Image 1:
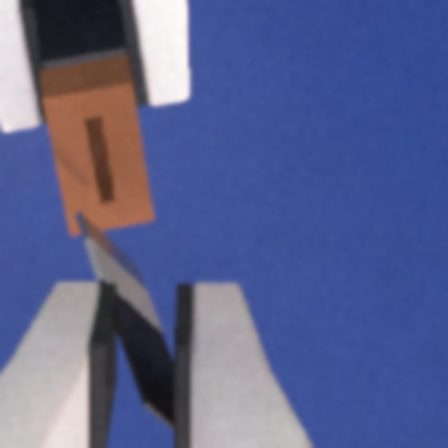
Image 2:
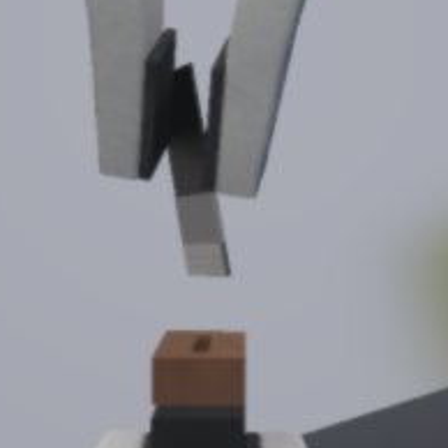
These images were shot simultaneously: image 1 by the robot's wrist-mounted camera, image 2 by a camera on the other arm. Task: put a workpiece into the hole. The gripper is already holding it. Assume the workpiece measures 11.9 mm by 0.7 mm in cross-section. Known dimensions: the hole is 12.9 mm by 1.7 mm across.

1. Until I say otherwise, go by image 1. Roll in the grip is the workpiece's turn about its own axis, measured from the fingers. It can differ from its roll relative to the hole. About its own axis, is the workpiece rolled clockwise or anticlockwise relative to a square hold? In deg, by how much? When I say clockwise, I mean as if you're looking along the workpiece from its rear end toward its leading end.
32° anticlockwise
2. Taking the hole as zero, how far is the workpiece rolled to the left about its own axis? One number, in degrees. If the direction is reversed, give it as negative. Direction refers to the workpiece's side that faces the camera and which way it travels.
26
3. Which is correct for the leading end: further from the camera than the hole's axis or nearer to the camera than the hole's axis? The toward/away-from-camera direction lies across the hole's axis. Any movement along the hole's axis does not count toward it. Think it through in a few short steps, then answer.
Image 1: leading end at [106, 240], hole at [100, 162]
Image 2: leading end at [208, 275], hole at [202, 343]
Let g be the gap along the axis, d the offset away from image 1's camera, and s the offset to the right in image 1
s ≈ -0.3 mm
In image 1 it looks 8.5 mm out along the axis: 0.68 g + 0.73 d = 8.5
In image 2 it looks 8.0 mm out along the axis: 0.99 g + 0.14 d + 0.01 s = 8.0
Solving: g = 7.4 mm, d = 4.7 mm
So: Further
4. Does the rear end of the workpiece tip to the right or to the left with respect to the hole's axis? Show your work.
Leading end at [106, 240]
20 mm back along its center line: [159, 383]
If it were straight, that would be at [124, 394]
The difference has a component of 36.3 px to the right
At about 10.21 px/mm, that's 36.3 / 10.21 = 3.6 mm
Its rear end leans asin(3.6 / 20) = 10° that way, so its leading end points to the left
So: Right
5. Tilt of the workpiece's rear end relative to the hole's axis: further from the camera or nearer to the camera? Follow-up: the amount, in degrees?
1° nearer
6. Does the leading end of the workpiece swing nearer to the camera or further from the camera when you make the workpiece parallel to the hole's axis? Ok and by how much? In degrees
1° nearer
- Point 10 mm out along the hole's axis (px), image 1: [108, 226]
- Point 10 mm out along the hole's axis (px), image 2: [202, 256]
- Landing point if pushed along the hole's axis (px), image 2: [208, 337]
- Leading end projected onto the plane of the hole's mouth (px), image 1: [101, 193]
